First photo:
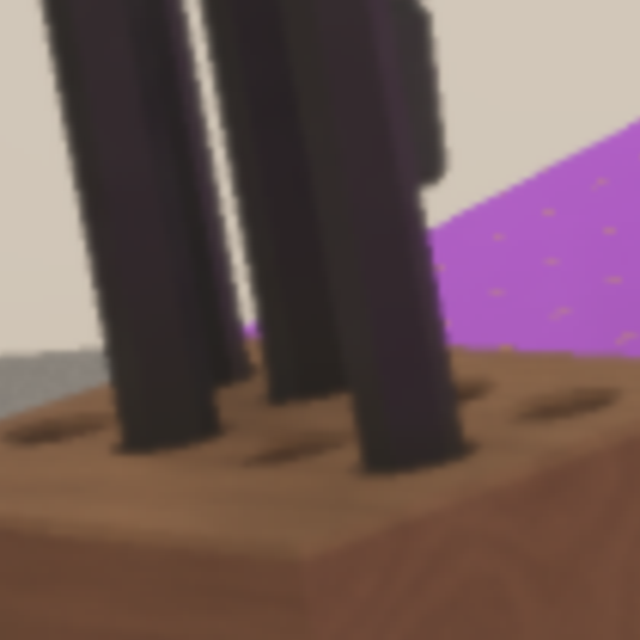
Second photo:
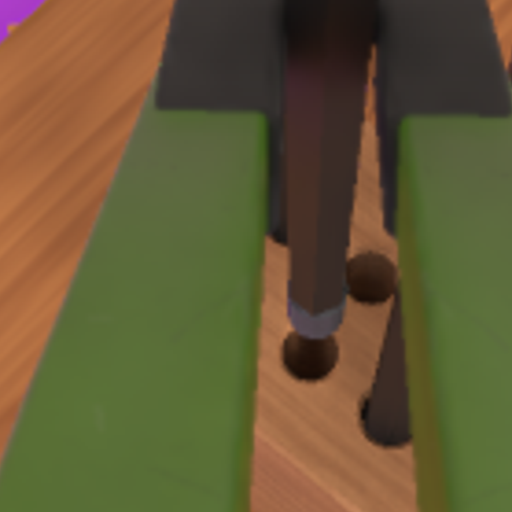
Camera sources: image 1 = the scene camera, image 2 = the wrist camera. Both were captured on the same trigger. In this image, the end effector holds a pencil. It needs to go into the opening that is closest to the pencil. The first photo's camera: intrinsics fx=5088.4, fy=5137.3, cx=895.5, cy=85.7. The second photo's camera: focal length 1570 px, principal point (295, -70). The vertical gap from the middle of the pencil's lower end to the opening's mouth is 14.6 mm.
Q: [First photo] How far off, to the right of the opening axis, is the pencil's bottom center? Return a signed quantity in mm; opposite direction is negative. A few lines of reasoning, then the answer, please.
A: Bottom at (399, 190), opening at (436, 396)
Gap along the axis ≈ 14.6 mm
Pushed straight in, it lands at (435, 396)
Its miss has a component of 0.6 px to the left
Scale that way ≈ 14.39 px/mm
Offset = 0.6 / 14.39 = 0.0 mm
Answer: 0.0
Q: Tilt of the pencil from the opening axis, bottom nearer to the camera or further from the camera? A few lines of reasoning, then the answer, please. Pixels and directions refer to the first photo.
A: If it were straight, the pencil would be seen about 81° from end-on
It's seen about 87° from end-on
Its upper end leans 87 - 81 = 6° further from the camera, so its bottom points nearer to the camera
Answer: nearer
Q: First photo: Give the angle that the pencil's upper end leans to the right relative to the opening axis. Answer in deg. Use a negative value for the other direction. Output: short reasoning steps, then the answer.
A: Bottom at (399, 190)
10 mm back along its center line: (383, 45)
If it were straight, that would be at (374, 48)
The difference has a component of 9.0 px to the right
At about 14.52 px/mm, that's 9.0 / 14.52 = 0.6 mm
Its upper end leans asin(0.6 / 10) = 3° that way, so its bottom points to the left
Answer: 3
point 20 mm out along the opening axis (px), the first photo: (387, 114)
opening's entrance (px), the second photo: (310, 350)
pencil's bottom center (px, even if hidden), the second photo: (315, 311)
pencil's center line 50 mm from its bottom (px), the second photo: (322, 193)
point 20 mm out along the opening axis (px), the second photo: (317, 296)
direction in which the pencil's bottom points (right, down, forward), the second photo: [0.00, 0.44, 0.90]
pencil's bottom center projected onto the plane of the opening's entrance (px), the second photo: (310, 350)
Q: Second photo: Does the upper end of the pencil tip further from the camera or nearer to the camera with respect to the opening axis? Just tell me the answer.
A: nearer
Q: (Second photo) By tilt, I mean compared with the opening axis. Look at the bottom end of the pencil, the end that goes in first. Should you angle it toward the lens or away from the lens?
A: toward
